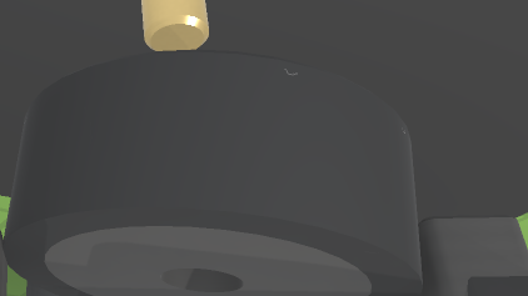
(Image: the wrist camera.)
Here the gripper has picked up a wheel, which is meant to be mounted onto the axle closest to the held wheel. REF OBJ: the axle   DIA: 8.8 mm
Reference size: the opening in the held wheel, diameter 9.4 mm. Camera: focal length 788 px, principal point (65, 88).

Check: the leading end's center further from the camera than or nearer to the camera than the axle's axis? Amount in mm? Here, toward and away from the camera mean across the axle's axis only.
0.5 mm further

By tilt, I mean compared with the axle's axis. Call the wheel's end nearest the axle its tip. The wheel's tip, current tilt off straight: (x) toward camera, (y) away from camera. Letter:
x

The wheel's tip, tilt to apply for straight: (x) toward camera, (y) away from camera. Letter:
y
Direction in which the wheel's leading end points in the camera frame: [0.13, -0.87, 0.47]
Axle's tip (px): (177, 39)
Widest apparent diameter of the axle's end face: 53 px
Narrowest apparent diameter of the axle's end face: 31 px
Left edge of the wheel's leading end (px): (30, 137)
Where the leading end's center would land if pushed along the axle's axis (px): (195, 39)
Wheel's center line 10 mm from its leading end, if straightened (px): (217, 218)
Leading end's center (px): (208, 144)
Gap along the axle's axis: 16.1 mm

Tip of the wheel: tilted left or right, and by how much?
Right by 9°

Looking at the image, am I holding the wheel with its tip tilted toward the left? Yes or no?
No
